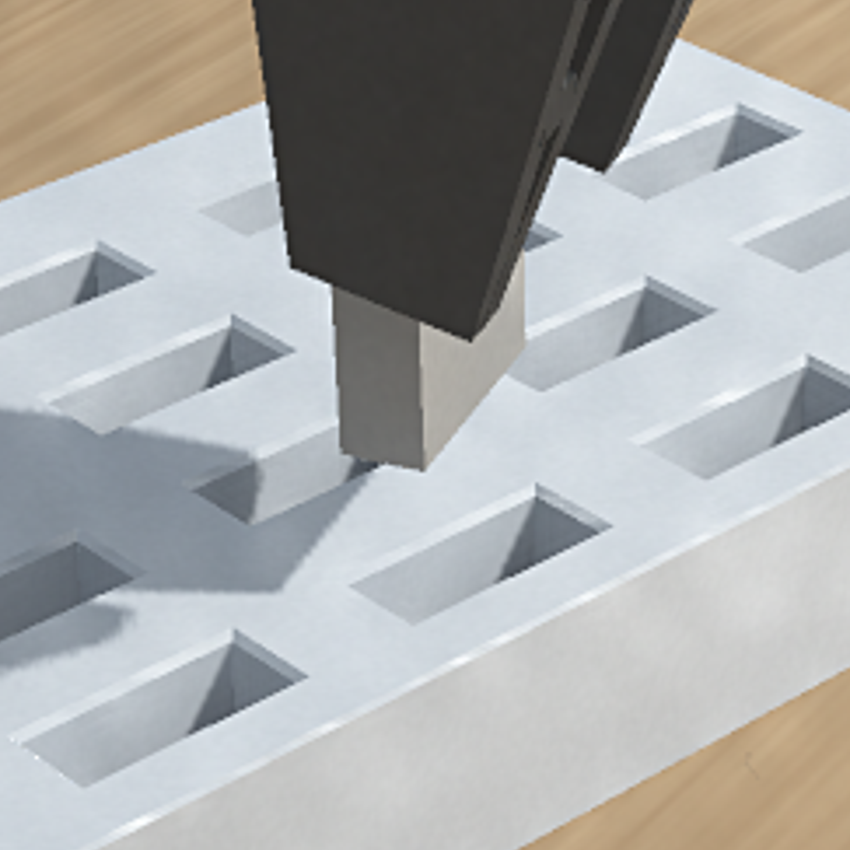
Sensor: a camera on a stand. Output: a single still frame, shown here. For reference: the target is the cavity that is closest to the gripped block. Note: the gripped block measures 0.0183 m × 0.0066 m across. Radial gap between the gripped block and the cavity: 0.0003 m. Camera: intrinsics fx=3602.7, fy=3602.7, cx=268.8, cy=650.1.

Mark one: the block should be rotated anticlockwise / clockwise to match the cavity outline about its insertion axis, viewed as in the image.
clockwise

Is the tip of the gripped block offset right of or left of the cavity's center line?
Left

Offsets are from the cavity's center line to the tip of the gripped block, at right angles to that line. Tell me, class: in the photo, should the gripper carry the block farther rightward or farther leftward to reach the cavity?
It should carry it farther rightward.

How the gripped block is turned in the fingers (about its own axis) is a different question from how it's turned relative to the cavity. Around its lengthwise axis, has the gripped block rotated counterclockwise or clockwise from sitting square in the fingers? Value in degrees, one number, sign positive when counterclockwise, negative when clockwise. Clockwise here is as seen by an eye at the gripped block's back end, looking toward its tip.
+0.7

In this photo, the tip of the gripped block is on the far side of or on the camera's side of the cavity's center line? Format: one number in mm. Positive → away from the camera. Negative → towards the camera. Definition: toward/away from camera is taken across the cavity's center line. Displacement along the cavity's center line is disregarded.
+3.4

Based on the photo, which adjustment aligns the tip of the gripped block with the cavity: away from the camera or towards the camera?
Towards

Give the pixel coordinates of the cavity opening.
[476, 551]

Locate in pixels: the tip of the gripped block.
[435, 403]

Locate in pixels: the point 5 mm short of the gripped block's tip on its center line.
[432, 344]

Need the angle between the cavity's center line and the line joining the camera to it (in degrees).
57.8°

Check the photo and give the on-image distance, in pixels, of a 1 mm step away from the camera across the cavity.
7.2

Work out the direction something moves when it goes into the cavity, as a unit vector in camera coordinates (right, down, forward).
[0.02, 0.83, 0.56]

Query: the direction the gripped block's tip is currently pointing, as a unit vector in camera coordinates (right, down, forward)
[0.06, 0.82, 0.58]

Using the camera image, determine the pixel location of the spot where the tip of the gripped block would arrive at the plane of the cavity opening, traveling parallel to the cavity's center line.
[434, 527]

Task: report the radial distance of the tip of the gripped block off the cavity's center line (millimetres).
4.6 mm
